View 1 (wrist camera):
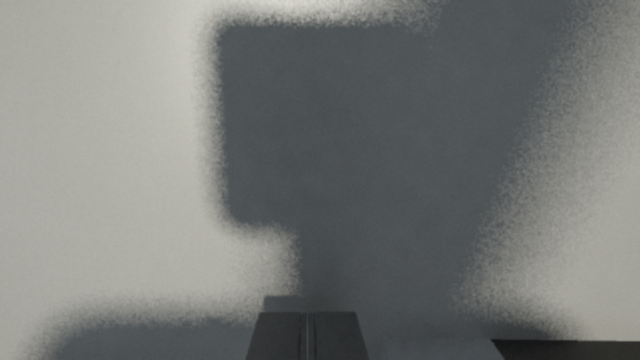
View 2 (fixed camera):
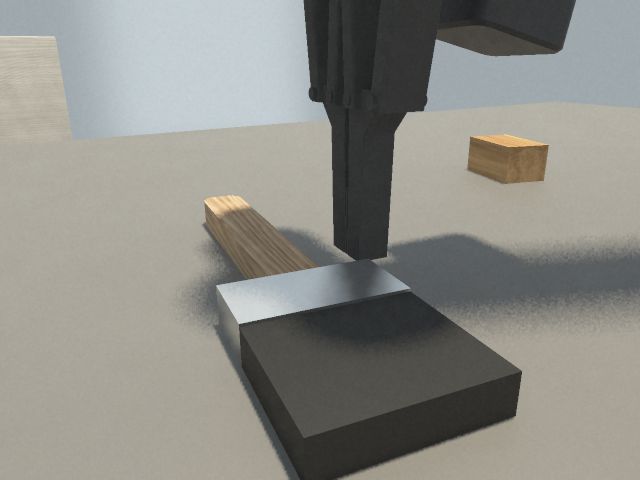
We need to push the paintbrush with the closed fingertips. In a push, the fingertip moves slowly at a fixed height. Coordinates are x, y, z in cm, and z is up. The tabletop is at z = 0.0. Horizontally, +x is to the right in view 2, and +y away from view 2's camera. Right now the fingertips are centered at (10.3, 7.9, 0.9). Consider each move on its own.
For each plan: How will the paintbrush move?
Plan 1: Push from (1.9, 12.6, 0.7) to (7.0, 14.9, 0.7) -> It slides, and turns clockwise by about 20° (seen from above).
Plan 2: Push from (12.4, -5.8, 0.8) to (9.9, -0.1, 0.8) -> It slides along with almost no turn.
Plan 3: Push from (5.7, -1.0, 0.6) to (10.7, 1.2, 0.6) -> It slides, and turns counterclockwise by about 20° (seen from above).
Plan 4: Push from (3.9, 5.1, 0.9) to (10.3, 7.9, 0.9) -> It slides, and turns clockwise by about 35° (seen from above).
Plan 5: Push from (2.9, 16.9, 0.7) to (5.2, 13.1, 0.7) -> It slides along with almost no turn.
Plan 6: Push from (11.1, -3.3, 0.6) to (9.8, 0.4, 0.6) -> It slides along with almost no turn.
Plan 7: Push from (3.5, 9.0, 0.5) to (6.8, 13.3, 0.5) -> It slides, and turns clockwise by about 20° (seen from above).
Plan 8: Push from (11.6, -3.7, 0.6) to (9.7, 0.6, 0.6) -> It slides along with almost no turn.
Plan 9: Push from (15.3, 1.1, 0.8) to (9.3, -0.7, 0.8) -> It slides, and turns clockwise by about 20° (seen from above).
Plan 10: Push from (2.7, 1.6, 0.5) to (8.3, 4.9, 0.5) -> It slides along with almost no turn.
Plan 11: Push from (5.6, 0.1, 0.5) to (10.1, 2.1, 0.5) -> It slides, and turns counterclockwise by about 20° (seen from above).
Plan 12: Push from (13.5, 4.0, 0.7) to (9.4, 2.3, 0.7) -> It slides, and turns clockwise by about 15° (seen from above).
